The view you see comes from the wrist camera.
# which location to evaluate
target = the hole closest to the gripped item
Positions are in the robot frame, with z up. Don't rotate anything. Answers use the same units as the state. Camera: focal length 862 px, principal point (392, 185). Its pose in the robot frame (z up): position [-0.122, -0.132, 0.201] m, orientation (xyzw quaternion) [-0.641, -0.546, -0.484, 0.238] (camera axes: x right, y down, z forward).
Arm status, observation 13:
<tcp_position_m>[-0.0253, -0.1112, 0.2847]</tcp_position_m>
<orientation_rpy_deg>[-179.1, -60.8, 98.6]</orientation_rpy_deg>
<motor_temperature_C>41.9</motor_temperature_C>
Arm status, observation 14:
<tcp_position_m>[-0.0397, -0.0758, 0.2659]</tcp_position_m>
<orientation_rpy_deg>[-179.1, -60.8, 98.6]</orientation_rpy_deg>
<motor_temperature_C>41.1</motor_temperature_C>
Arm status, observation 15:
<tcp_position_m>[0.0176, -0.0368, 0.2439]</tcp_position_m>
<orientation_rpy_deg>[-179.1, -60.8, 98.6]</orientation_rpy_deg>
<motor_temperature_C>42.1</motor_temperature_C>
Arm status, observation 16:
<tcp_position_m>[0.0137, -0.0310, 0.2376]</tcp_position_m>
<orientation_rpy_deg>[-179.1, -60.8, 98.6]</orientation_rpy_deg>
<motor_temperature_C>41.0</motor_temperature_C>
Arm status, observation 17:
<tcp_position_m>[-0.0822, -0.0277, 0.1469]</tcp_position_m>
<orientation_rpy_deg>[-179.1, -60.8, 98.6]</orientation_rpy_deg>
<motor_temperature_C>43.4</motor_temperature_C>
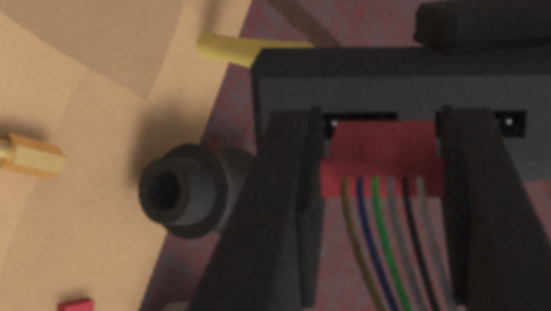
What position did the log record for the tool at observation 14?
[-0.0397, -0.0758, 0.2659]
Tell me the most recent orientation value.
[-179.1, -60.8, 98.6]
